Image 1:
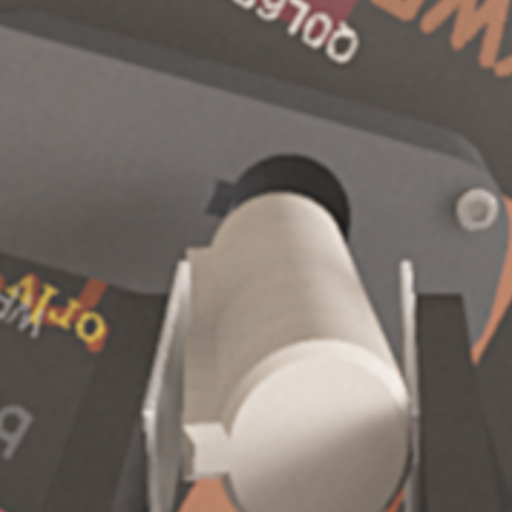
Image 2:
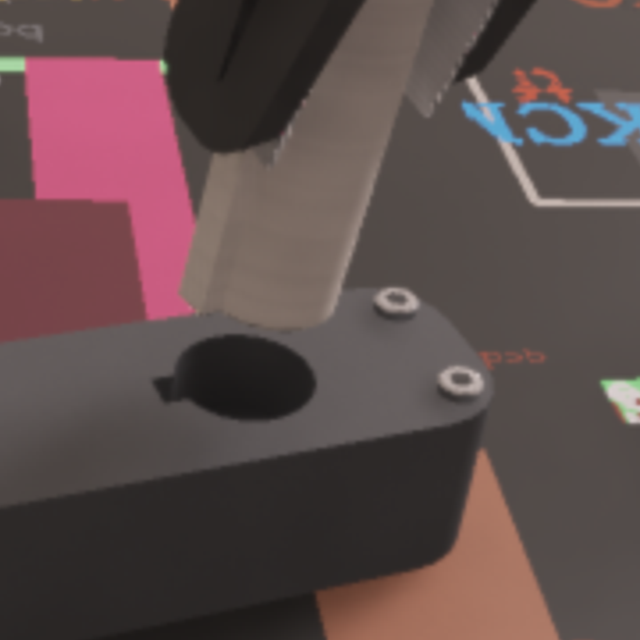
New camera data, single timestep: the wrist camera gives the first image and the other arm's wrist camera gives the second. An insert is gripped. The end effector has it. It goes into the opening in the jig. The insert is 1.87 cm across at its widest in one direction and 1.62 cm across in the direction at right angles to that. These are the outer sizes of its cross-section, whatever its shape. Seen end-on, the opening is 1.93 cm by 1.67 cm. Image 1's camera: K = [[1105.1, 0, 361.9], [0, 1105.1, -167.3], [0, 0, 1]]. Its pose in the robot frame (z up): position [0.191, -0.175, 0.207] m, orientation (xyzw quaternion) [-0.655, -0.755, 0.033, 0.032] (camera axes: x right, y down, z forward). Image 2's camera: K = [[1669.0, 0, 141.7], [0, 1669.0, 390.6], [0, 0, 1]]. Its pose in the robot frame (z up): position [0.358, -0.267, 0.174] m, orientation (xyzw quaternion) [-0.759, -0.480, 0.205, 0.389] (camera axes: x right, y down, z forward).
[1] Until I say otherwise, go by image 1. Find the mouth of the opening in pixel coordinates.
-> (287, 218)
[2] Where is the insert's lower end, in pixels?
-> (276, 259)
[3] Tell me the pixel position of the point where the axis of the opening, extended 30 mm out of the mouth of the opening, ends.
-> (270, 291)
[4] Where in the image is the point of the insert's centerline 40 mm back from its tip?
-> (311, 416)
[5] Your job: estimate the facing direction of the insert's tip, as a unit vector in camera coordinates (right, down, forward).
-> [-0.15, 0.05, 0.99]
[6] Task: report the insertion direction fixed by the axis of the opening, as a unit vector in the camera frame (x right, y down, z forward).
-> [0.00, 0.09, 1.00]
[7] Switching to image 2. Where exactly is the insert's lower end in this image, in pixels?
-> (261, 295)
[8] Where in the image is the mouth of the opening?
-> (244, 376)
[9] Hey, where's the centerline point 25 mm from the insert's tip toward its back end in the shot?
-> (320, 92)
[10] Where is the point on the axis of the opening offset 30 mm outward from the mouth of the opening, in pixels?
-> (273, 151)
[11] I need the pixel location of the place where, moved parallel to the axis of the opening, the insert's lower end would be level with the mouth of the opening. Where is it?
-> (250, 385)
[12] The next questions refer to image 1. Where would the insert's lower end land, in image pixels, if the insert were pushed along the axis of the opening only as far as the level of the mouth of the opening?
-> (283, 231)
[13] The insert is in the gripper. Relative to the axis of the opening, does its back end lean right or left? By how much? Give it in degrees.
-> right, 8.4°
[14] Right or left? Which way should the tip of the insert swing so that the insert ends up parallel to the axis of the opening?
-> right
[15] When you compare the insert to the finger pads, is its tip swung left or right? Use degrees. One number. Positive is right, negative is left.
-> -8.7
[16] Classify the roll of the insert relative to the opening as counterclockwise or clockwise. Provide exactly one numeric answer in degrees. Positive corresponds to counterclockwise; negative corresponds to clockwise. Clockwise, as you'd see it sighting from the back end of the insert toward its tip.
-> +16.0
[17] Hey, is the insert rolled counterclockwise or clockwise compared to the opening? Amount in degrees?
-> counterclockwise, 16.0°
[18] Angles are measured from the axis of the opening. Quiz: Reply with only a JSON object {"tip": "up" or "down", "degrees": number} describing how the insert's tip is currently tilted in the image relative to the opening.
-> {"tip": "up", "degrees": 2.2}
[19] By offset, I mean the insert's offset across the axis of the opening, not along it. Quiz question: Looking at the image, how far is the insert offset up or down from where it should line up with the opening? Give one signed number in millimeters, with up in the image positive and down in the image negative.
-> -2 mm
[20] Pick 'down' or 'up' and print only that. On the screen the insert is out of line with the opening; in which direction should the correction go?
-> up
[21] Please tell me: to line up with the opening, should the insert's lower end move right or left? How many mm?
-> right, 1 mm
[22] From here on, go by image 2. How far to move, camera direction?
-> 2 mm away from the camera.
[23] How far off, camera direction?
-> 2 mm too close to the camera.
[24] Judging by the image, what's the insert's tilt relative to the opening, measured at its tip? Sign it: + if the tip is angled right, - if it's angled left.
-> -7.7°
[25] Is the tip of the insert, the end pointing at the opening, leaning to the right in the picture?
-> No
